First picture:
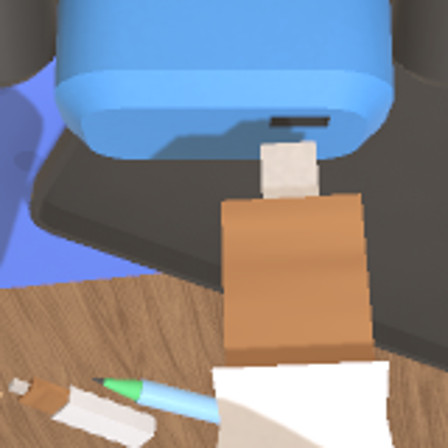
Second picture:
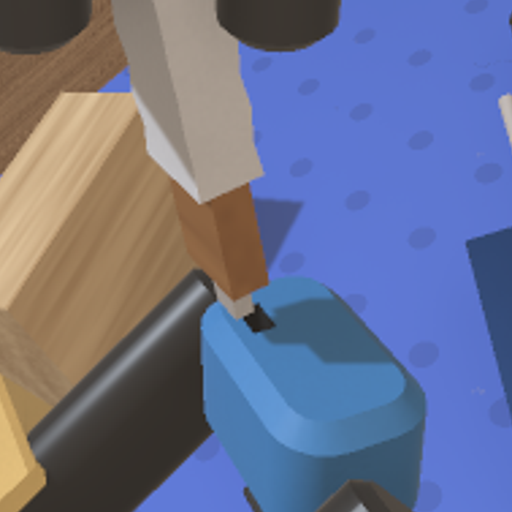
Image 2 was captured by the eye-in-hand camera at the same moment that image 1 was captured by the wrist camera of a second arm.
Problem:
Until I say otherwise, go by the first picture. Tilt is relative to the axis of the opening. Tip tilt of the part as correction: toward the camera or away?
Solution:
As correction, the tip should be tilted 9° toward the camera.
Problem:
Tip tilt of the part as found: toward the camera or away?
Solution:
As found, the tip is tilted 9° away from the camera.
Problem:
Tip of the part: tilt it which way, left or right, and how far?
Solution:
2° to the right
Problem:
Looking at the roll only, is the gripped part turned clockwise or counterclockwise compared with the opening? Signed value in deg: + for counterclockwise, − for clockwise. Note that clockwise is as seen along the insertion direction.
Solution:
4
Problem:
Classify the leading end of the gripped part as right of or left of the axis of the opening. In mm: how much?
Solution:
Left, 1.0 mm
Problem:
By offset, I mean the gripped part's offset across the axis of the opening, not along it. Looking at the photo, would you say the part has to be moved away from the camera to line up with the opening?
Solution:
Yes
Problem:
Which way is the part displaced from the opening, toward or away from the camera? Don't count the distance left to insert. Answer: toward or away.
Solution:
toward
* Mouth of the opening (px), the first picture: [299, 122]
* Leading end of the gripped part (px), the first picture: [288, 149]
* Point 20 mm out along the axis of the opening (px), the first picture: [304, 350]
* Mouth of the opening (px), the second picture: [256, 317]
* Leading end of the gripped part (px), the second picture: [236, 306]
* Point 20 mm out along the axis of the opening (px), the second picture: [255, 173]
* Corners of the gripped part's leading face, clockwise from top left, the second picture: [217, 300], [235, 292], [254, 311], [236, 321]
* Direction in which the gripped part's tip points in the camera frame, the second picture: [0.20, 0.83, 0.52]
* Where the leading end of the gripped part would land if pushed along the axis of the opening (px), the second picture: [236, 330]
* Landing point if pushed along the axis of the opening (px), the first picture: [287, 109]
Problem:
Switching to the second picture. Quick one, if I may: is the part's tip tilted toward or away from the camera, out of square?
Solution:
Away
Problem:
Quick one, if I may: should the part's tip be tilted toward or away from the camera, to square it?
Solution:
Toward
